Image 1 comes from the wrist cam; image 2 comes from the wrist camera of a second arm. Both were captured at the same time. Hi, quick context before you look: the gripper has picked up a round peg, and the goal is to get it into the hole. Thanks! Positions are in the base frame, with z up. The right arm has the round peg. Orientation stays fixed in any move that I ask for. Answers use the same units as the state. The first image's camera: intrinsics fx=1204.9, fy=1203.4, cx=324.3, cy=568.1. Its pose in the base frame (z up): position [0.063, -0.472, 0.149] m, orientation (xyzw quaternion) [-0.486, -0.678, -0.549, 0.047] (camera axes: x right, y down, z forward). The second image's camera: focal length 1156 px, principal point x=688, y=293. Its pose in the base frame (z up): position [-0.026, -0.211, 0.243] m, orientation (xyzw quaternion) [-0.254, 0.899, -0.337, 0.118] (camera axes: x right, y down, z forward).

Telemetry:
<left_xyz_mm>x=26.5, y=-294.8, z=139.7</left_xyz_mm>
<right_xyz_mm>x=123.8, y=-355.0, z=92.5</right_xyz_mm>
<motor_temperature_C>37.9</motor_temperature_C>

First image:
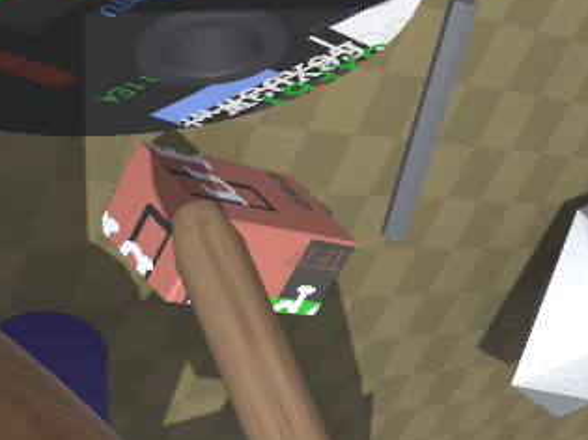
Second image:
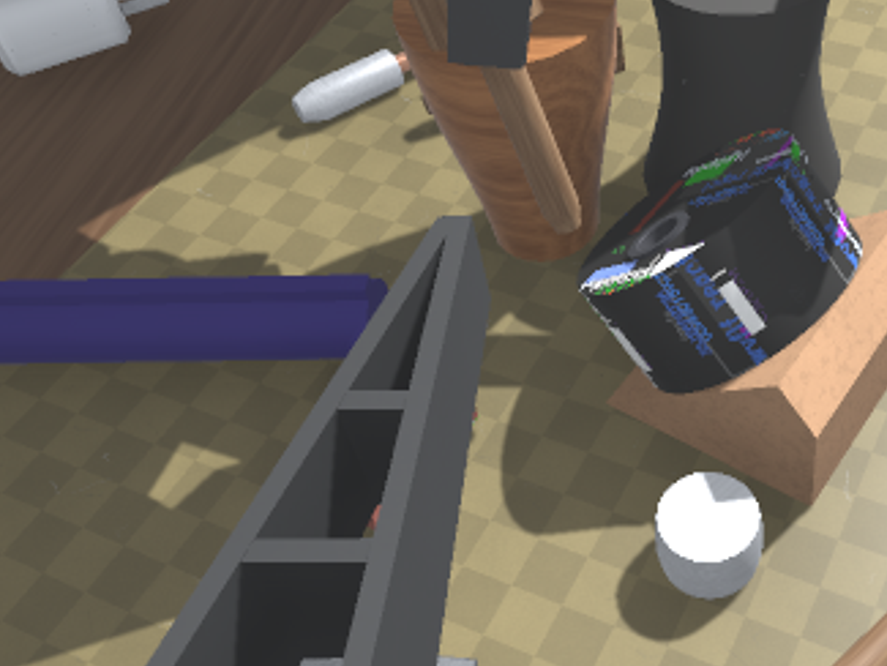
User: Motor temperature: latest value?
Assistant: 37.9 C

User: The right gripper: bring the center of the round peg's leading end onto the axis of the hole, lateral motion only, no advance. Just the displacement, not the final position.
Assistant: x=-11.0, y=-9.4, z=9.0

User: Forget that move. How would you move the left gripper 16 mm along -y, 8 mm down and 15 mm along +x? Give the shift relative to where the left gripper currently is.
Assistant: x=15.0, y=-16.0, z=-8.0
